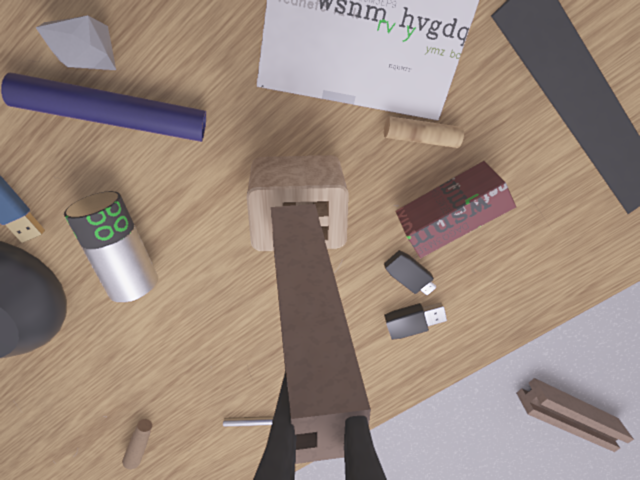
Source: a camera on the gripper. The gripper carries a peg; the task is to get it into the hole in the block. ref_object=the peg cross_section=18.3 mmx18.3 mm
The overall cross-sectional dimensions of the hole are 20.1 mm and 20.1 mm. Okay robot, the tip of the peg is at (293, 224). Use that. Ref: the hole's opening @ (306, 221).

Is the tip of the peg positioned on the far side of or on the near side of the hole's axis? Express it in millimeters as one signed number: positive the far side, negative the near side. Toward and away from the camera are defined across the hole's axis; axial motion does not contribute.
-4
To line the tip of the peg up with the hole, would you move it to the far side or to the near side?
Far side
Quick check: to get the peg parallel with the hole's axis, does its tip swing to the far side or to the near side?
Far side
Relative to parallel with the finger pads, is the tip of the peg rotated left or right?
Left
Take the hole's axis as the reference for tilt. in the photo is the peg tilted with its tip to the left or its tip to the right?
left
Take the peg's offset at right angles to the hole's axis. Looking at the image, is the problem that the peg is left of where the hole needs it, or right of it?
It's left of it.
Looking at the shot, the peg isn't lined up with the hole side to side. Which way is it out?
Left
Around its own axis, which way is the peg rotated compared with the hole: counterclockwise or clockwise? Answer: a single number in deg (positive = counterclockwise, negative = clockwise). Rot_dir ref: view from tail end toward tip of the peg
0
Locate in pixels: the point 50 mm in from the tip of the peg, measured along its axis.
(307, 303)
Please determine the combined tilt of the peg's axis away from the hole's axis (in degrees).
4°
